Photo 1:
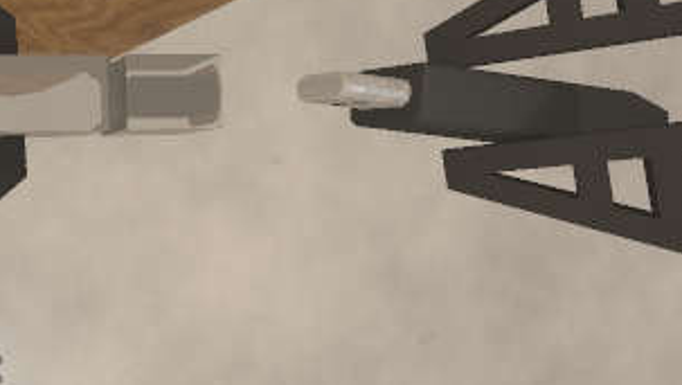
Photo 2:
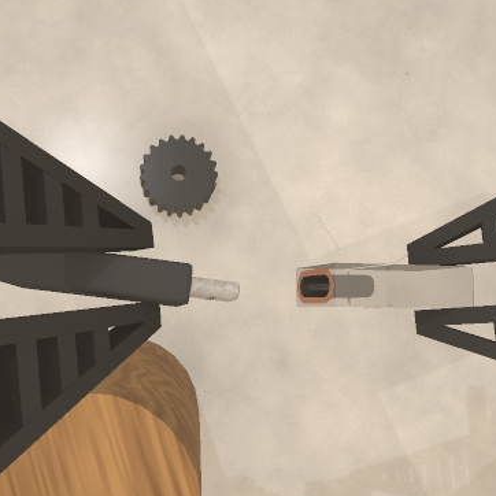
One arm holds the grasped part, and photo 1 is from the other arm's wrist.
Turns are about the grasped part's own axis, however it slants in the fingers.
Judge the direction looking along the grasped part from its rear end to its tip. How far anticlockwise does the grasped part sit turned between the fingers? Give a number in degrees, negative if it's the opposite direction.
3
